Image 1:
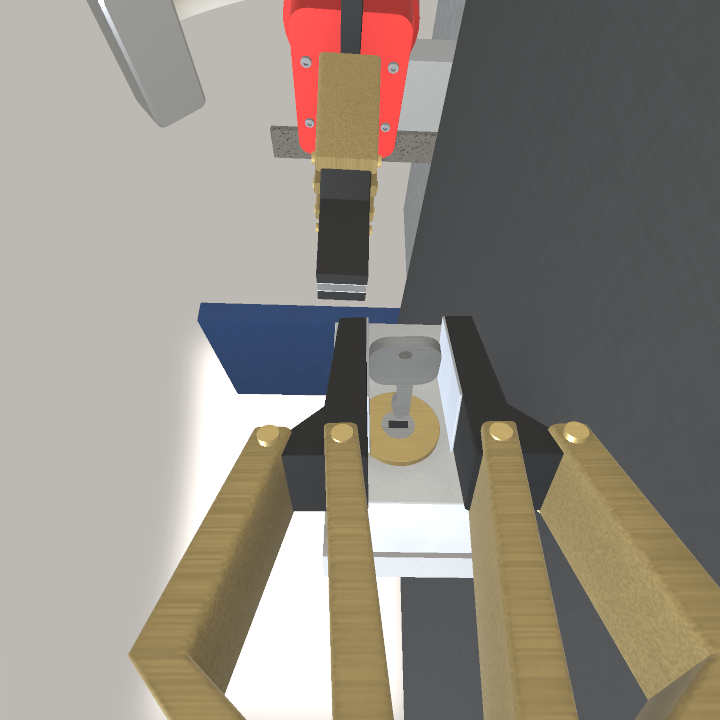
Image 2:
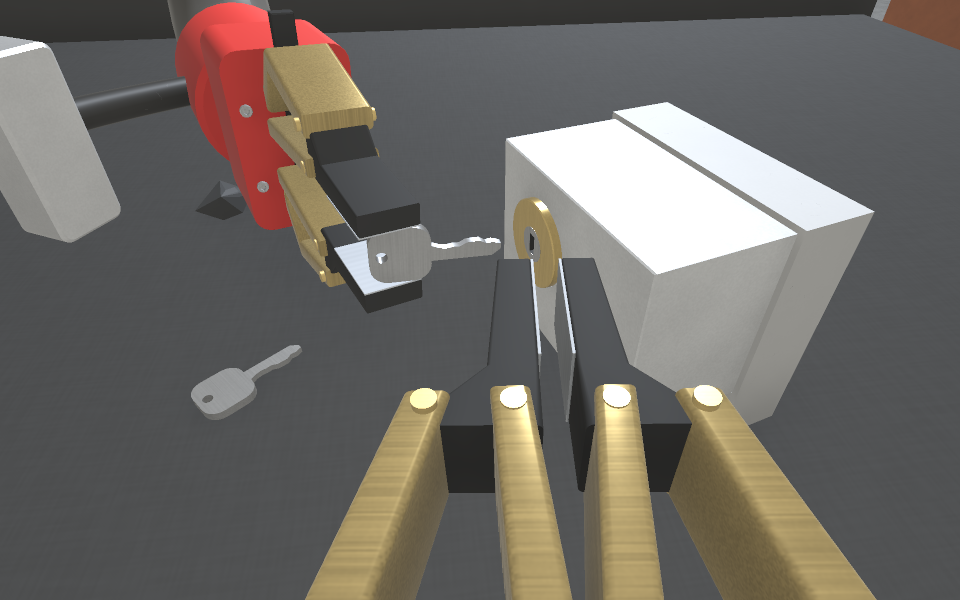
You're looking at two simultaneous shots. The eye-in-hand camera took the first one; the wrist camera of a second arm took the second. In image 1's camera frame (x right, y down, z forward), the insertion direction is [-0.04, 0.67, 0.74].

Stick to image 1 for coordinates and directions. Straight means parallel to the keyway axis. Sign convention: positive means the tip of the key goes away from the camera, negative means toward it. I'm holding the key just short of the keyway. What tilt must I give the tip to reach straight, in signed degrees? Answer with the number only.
-9

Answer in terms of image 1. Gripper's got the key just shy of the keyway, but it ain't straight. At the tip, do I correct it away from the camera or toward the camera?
Toward

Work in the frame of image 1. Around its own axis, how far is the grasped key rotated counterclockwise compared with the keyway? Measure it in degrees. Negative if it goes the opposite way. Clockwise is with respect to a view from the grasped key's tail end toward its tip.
0

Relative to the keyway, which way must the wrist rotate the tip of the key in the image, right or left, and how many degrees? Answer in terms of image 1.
Left, 2 degrees

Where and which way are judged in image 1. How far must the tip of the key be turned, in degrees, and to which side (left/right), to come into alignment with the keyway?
2 degrees, left

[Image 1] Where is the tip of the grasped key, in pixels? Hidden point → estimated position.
(398, 415)

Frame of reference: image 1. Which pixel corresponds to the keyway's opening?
(398, 424)

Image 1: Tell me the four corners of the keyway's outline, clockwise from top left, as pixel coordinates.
(388, 420), (407, 421), (408, 428), (388, 427)

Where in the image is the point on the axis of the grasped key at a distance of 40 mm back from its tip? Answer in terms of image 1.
(405, 351)

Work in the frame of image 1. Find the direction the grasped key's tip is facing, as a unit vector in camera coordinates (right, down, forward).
[0.02, 0.56, 0.83]

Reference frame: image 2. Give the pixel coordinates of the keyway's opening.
(531, 244)

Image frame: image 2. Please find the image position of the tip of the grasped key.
(499, 243)

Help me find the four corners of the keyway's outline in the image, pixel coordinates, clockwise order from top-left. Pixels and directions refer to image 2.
(530, 232), (534, 237), (533, 255), (529, 250)

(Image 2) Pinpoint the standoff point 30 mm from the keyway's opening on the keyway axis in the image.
(450, 264)

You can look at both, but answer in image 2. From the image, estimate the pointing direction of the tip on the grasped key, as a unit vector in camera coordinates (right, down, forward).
[0.96, -0.12, 0.23]

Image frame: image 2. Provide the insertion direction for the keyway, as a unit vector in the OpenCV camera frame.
[0.92, -0.26, 0.30]

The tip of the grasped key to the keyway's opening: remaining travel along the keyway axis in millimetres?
10.7 mm

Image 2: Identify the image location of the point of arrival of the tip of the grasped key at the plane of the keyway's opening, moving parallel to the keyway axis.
(527, 237)

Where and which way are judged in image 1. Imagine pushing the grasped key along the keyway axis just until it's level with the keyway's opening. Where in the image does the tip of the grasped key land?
(396, 431)
